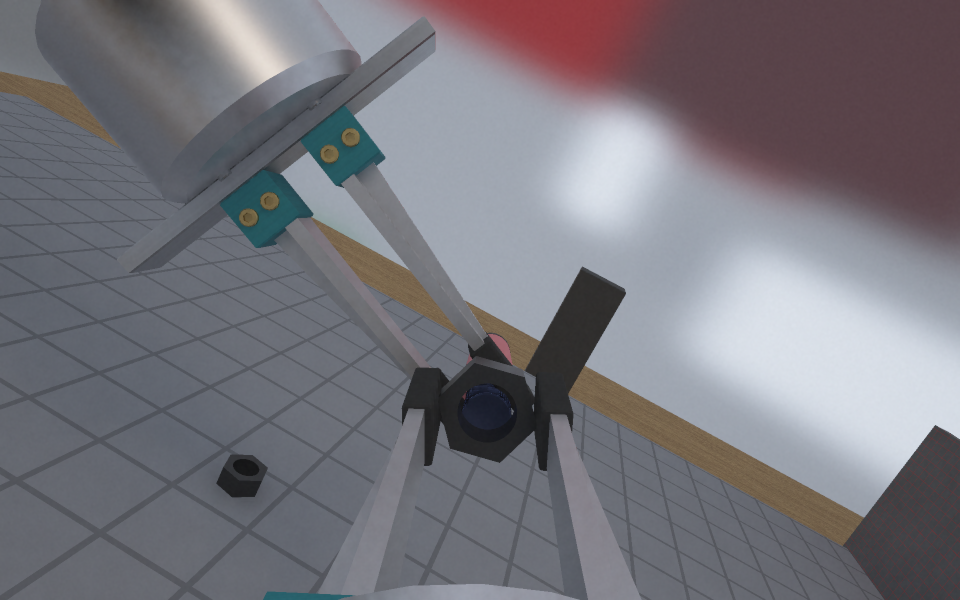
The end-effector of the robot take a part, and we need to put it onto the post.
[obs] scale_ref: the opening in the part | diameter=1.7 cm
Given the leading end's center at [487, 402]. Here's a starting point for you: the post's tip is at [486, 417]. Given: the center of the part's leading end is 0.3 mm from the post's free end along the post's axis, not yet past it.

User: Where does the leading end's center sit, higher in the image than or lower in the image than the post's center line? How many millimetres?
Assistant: 5 mm higher

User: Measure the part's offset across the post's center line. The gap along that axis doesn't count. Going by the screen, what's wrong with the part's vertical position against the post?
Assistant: It's high
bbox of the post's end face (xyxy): [463, 394, 509, 440]
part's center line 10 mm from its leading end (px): [487, 410]
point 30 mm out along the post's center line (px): [484, 446]
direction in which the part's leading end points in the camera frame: [0.02, -0.05, 1.00]
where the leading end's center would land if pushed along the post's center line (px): [487, 402]
